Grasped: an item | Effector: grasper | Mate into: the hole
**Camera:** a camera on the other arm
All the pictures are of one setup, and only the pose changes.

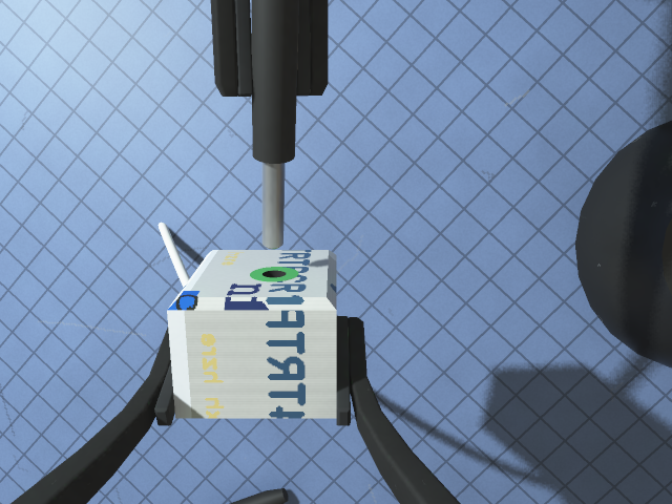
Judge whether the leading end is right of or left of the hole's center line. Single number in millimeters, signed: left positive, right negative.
0.1
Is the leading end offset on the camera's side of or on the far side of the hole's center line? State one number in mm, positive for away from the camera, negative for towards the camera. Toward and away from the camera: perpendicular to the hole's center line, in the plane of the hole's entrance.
1.1

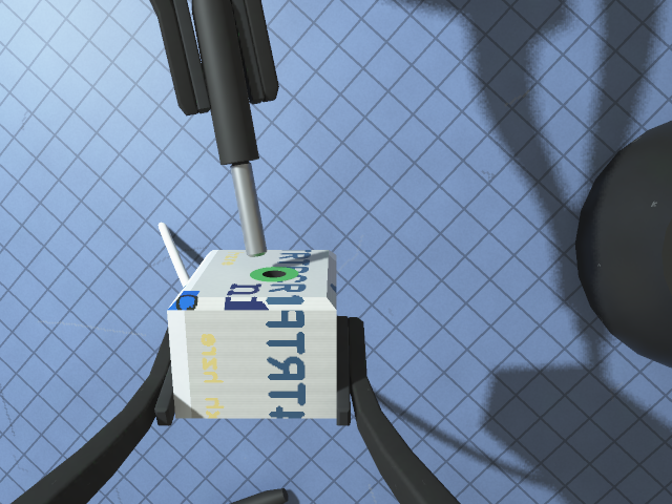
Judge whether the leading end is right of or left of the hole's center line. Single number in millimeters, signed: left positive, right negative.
3.1
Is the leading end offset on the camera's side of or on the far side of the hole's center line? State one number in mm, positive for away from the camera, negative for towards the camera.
2.6

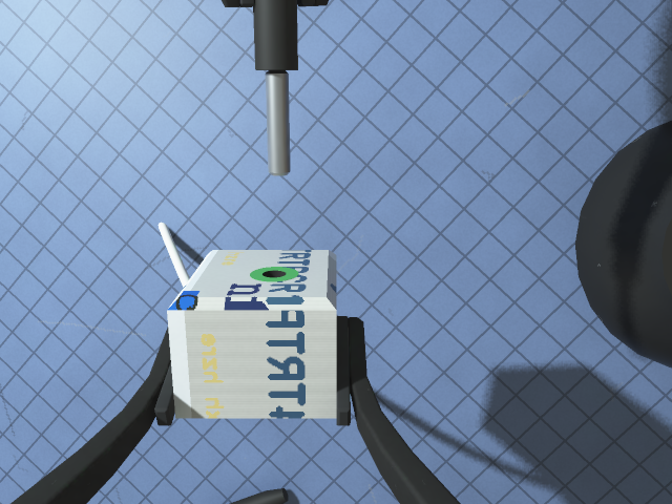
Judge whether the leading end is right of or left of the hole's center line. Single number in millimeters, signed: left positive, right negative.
-1.4
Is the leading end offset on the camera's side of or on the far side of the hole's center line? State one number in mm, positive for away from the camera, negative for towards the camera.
-1.0

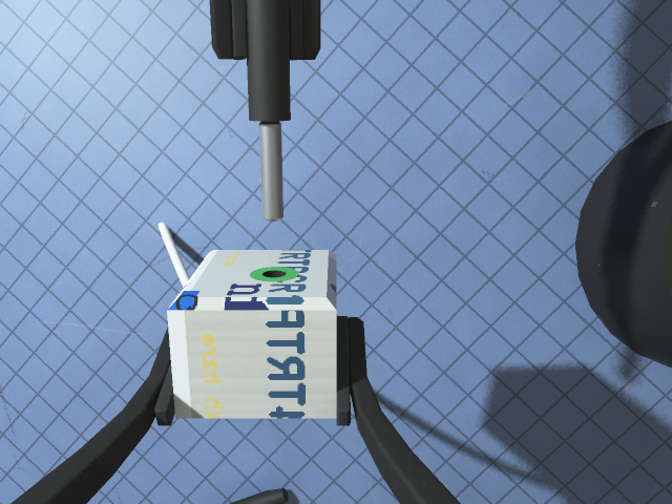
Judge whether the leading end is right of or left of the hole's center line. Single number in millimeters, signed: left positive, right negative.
0.0
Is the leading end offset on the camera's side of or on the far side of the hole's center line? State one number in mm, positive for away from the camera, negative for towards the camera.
0.0

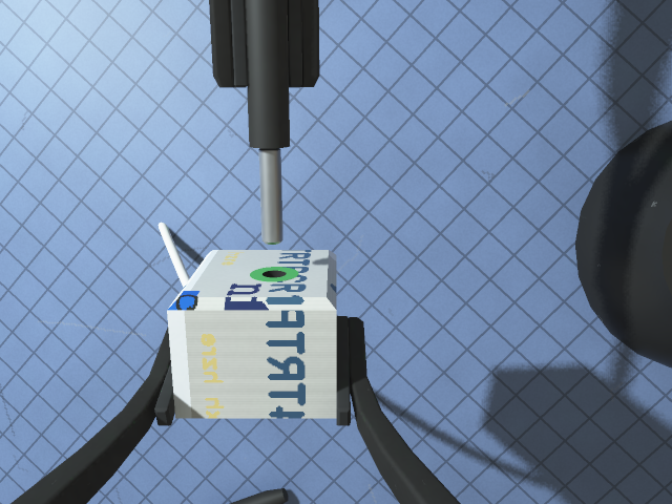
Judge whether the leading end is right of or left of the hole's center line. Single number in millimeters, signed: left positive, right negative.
0.2
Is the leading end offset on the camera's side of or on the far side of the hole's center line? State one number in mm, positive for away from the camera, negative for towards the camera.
1.3

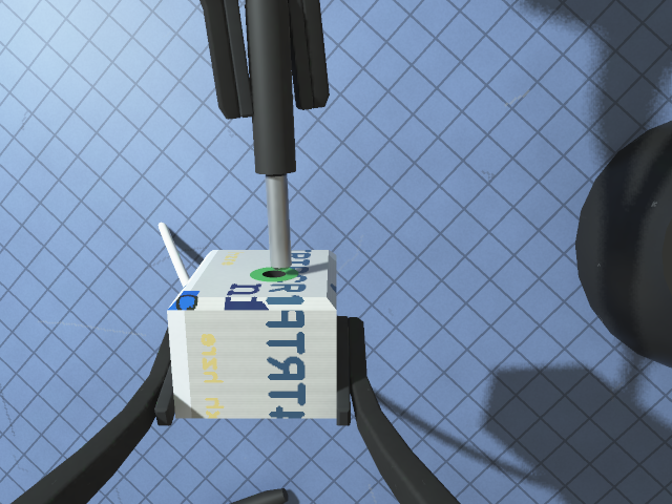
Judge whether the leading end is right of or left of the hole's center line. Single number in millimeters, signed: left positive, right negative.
-1.3
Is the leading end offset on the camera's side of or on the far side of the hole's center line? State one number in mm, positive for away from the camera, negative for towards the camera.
-1.0
